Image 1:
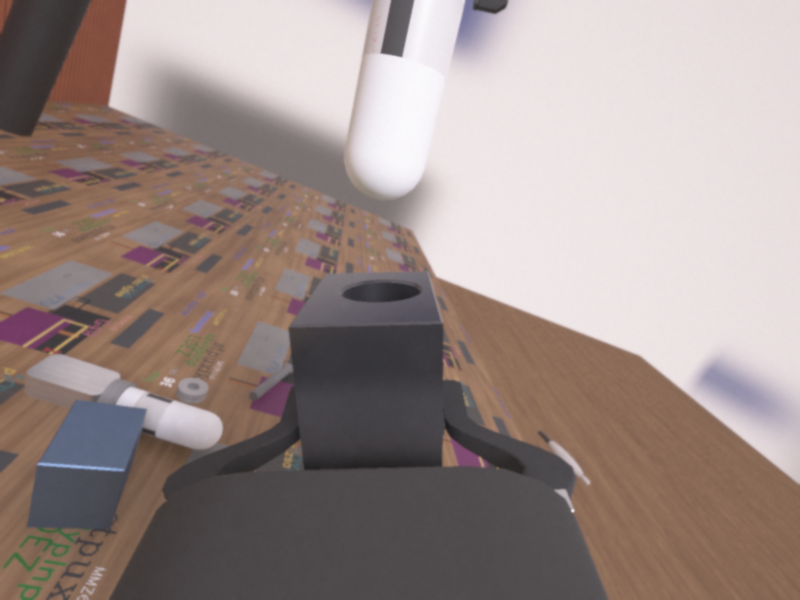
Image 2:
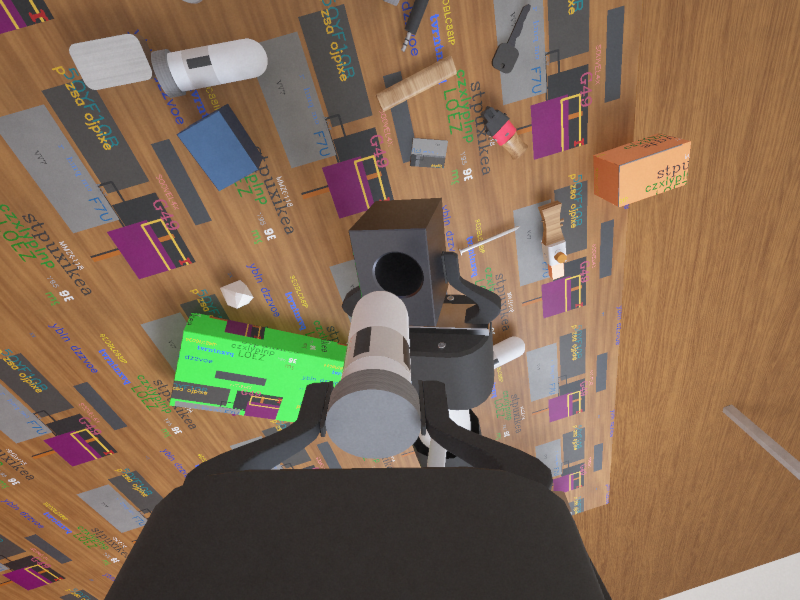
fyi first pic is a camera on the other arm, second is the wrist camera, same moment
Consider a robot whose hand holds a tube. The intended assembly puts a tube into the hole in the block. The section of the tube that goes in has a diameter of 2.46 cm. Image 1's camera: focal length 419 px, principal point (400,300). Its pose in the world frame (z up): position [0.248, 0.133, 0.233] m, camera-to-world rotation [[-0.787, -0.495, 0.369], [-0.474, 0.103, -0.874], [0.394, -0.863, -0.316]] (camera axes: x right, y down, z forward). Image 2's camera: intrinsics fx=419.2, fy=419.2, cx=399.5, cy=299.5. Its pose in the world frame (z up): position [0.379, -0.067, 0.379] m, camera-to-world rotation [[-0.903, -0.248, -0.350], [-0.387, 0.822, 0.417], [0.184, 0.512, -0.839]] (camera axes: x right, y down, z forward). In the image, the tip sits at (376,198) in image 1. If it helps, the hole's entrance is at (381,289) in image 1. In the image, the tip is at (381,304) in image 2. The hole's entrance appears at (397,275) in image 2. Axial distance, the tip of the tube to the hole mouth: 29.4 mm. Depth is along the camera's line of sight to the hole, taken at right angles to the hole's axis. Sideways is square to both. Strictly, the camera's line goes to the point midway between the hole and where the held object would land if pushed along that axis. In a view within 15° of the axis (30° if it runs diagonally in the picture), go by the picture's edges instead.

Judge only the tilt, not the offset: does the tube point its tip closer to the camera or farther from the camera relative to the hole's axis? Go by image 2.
farther

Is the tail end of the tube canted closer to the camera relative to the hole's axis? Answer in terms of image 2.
yes

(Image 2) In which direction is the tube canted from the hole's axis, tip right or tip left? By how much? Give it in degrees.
left, 12°

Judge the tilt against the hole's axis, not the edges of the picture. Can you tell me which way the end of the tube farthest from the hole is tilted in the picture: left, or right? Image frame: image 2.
Right
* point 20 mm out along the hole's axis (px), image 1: (378,229)
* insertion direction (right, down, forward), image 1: [0.02, 0.95, 0.30]
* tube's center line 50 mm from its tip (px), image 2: (376,374)
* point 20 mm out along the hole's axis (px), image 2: (387,295)
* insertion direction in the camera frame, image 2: [0.24, -0.51, 0.82]
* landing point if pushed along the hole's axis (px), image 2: (397,275)
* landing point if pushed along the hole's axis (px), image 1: (380,289)
